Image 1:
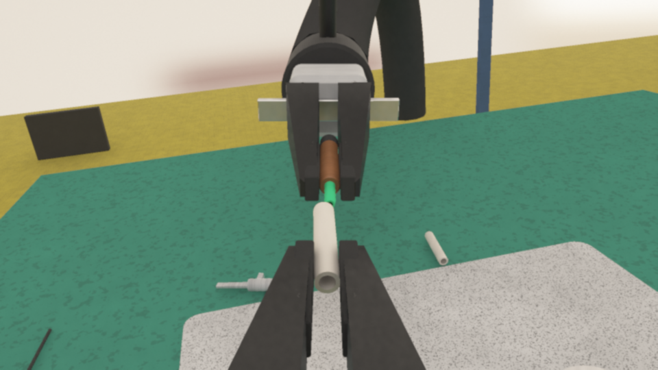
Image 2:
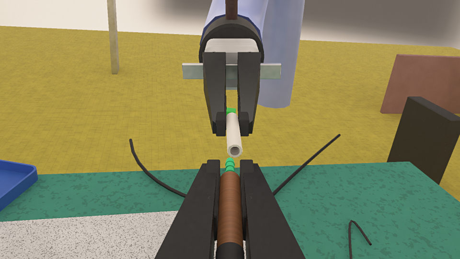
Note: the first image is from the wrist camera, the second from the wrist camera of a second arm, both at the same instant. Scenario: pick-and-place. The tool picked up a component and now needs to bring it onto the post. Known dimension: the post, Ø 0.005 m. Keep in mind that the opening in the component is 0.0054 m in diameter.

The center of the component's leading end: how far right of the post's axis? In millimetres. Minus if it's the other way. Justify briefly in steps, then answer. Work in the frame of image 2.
Leading end at [234, 151], post at [229, 160]
Gap along the axis ≈ 8.4 mm
Pushed straight on, it lands at [235, 158]
Its miss has a component of 5.2 px right
Scale that way ≈ 1.89 px/mm
Offset = 5.2 / 1.89 = 2.8 mm
So: 2.8
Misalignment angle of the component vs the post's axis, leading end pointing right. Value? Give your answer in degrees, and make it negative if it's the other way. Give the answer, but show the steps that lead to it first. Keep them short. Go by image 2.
Leading end at [234, 151]
30 mm back along its center line: [232, 129]
If it were straight, that would be at [234, 129]
The difference has a component of 1.3 px left
At about 1.59 px/mm, that's 1.3 / 1.59 = 0.8 mm
Its back end leans asin(0.8 / 30) = 2° that way, so its leading end points right
So: 2
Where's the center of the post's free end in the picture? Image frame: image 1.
[330, 204]
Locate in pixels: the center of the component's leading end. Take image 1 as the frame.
[323, 210]
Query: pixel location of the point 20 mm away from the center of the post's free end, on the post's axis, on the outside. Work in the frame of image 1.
[330, 228]
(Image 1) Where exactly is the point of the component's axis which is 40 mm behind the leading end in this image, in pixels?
[326, 267]
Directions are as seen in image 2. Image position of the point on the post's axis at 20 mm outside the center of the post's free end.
[229, 144]
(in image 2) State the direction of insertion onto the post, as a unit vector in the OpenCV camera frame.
[0.00, 0.40, -0.92]
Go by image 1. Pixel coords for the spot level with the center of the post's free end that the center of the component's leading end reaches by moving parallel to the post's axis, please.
[323, 201]
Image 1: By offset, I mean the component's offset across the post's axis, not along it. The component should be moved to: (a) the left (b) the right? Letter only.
b
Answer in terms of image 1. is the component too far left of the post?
yes
